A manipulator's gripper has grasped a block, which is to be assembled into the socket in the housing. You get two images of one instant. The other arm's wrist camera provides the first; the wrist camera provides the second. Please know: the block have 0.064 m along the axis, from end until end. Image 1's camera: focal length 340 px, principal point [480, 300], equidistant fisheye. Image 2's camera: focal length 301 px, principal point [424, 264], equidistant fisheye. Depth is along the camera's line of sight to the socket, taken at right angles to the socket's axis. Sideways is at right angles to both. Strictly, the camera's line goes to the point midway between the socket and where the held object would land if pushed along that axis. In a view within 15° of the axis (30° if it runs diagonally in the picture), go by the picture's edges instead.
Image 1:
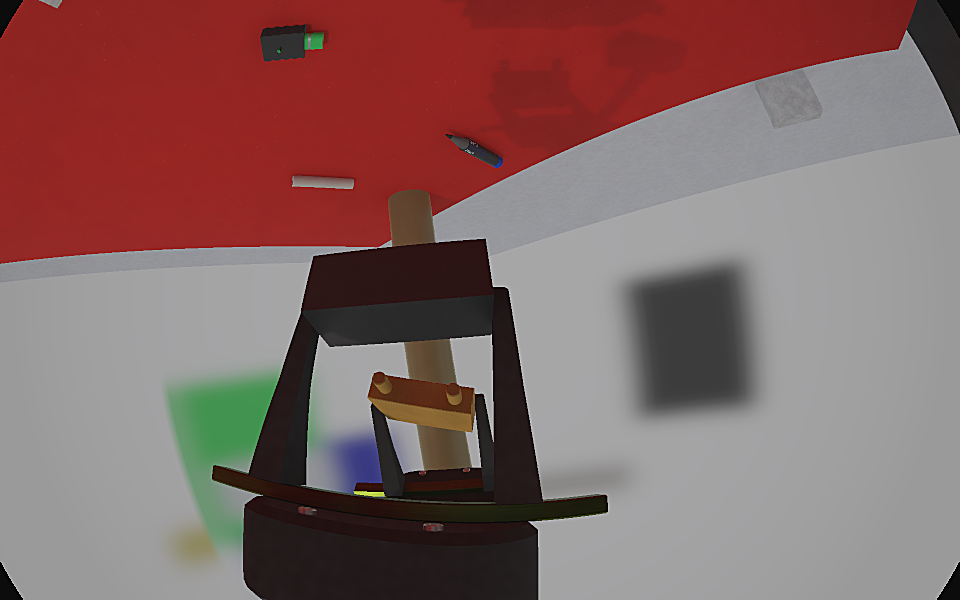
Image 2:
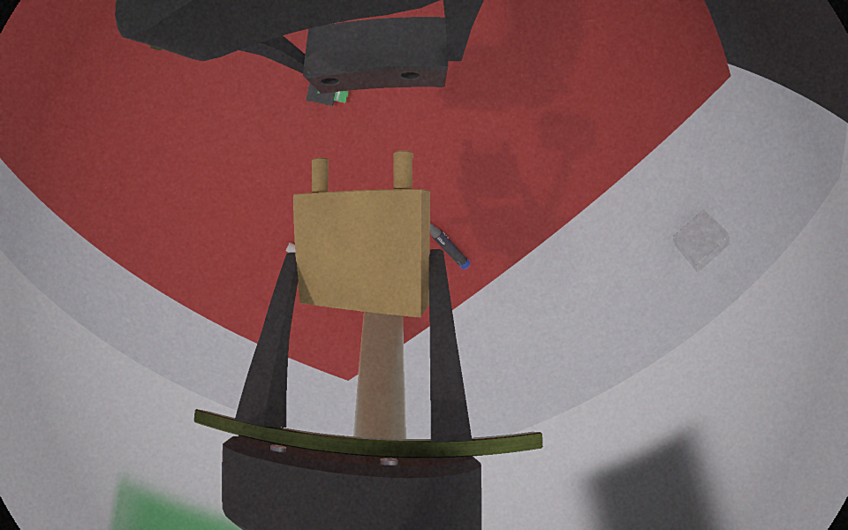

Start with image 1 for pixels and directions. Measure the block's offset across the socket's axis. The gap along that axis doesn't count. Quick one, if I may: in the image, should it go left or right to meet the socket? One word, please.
right
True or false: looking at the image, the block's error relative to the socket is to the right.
False
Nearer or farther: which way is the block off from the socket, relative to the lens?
Nearer
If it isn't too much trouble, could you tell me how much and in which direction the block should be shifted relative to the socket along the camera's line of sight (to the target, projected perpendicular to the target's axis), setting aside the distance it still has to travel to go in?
10.4 mm away from the camera
